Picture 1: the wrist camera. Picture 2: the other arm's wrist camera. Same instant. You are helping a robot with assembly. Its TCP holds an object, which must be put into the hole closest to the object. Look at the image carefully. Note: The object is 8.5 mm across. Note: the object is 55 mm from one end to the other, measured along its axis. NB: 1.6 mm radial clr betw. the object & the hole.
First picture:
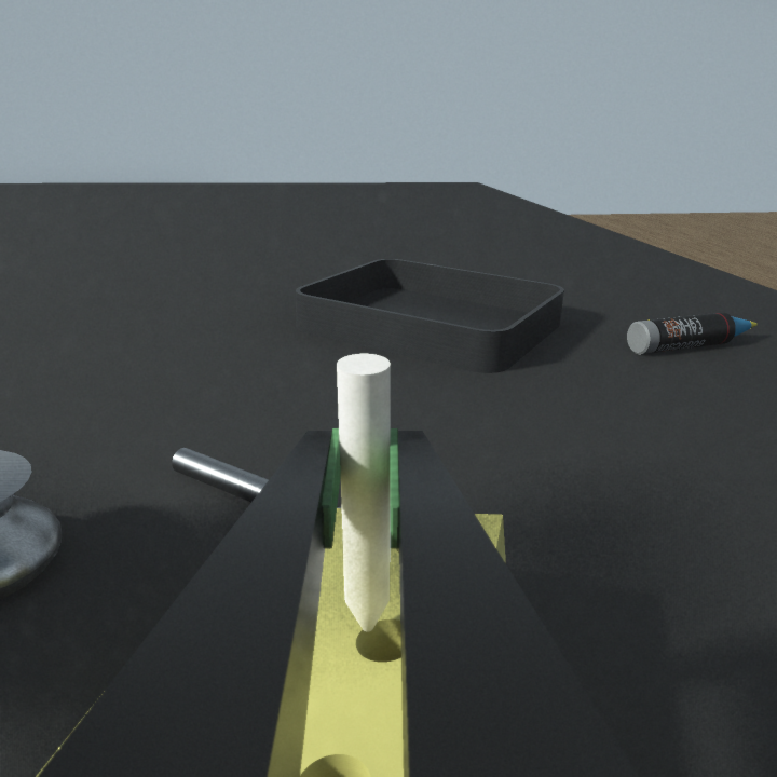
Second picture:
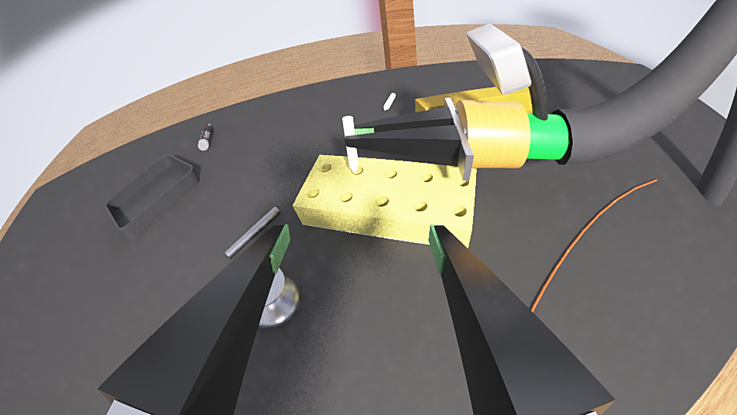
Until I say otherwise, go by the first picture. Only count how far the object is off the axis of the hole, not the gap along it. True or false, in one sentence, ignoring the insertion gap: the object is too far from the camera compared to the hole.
True, it is too far from the camera.
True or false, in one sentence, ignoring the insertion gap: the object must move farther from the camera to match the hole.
False, it must not move farther from the camera.
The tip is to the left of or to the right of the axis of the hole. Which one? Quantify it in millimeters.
Left, 3.1 mm
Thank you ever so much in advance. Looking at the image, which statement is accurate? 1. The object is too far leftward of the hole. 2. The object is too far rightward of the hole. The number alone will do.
1
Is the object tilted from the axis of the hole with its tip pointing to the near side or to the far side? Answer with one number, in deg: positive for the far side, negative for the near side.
5
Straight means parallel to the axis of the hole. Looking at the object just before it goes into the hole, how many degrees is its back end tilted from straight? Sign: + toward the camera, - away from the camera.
+5°
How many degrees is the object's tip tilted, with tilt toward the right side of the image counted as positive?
-6°
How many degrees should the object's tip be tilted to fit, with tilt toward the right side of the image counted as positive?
6°
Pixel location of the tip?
(367, 627)
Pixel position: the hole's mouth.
(386, 639)
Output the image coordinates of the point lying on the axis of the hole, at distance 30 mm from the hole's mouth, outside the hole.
(366, 502)
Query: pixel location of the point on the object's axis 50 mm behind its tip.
(363, 393)
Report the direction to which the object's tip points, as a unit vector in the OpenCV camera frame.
[0.00, 0.90, 0.43]
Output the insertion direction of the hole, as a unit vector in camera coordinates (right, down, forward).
[0.11, 0.93, 0.36]
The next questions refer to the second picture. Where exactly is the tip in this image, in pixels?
(354, 172)
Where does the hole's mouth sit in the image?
(357, 170)
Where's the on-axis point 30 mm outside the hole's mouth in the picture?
(350, 145)
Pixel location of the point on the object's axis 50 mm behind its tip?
(348, 124)
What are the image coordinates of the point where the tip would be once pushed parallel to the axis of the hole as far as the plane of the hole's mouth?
(354, 173)
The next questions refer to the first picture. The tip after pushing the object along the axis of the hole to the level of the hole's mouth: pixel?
(368, 634)
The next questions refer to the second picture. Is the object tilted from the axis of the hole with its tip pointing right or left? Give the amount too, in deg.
Left, 6 deg
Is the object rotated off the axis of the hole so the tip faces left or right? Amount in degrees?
Left, 6 deg
